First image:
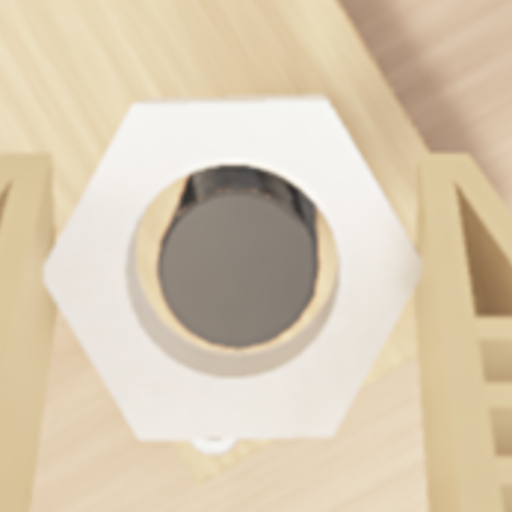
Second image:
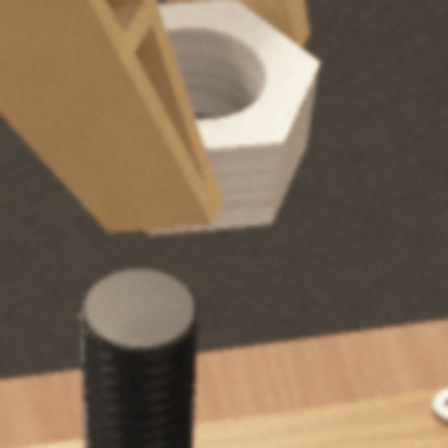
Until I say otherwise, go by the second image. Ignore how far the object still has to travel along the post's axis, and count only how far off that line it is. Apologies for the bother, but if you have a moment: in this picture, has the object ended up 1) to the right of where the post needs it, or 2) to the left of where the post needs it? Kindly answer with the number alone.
1
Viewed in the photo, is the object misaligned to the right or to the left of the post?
Right
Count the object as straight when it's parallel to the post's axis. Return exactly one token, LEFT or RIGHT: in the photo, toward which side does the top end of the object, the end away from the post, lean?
RIGHT
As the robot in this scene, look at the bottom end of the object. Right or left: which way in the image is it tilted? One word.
left
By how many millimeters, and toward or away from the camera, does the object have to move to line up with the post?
3 mm away from the camera.
